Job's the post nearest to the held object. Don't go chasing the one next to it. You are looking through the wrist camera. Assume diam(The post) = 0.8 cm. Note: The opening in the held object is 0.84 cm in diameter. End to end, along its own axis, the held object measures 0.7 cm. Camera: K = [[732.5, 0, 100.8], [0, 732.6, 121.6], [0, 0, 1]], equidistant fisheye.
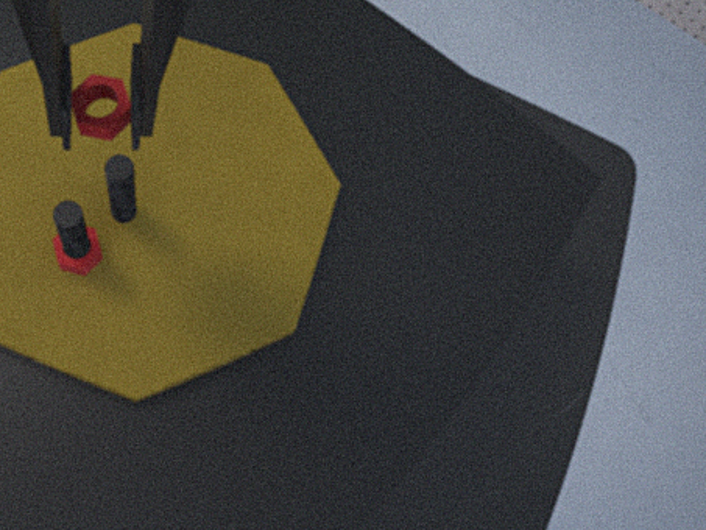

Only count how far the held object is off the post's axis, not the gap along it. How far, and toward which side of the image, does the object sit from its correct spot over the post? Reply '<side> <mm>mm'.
left 2.3mm
